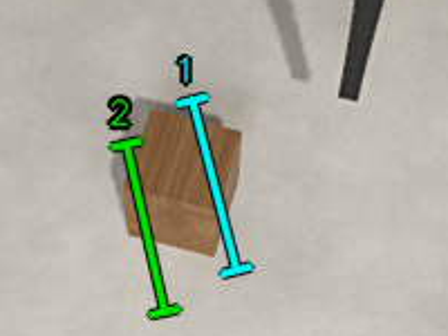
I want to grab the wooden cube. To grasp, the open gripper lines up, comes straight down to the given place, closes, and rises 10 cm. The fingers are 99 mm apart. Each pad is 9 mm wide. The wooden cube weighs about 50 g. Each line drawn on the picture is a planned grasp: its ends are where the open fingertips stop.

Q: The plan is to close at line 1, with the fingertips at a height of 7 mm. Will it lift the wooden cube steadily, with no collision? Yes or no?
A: No
